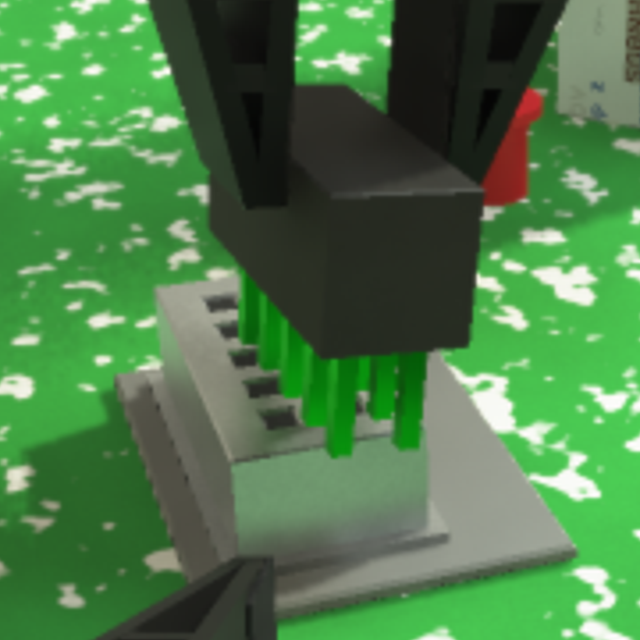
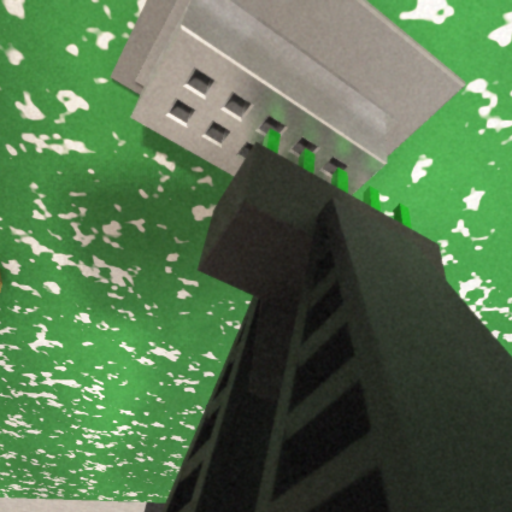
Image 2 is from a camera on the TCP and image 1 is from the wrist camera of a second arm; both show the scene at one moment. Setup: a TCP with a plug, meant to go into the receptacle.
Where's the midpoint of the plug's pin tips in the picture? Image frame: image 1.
[323, 390]

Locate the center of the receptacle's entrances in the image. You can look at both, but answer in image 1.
[280, 351]

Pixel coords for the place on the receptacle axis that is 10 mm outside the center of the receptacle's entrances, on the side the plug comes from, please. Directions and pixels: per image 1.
[275, 280]

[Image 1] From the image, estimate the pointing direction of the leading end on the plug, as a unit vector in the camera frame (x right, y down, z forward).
[-0.10, 0.89, 0.44]

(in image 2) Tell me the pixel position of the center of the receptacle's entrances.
[261, 142]

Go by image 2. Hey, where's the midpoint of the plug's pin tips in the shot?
[328, 187]

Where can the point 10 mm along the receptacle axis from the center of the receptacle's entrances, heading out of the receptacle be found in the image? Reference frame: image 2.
[255, 174]

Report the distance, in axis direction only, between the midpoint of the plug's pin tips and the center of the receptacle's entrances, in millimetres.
3.1 mm

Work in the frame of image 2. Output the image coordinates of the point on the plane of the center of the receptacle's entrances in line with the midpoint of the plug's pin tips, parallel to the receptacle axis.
[329, 178]

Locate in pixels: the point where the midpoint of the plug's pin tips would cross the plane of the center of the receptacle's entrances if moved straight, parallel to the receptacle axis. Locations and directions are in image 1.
[324, 413]

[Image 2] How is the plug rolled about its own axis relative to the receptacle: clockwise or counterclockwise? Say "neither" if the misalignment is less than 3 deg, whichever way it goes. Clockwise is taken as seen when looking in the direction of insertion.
counterclockwise

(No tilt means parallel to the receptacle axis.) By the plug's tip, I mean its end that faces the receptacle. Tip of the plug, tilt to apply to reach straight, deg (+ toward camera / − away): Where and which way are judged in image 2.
8°

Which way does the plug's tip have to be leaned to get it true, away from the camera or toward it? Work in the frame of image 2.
Toward

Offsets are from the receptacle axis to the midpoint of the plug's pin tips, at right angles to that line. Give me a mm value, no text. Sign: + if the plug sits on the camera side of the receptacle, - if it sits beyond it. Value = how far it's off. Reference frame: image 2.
-7.2

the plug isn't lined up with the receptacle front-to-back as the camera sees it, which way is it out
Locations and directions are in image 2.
back, away from the camera
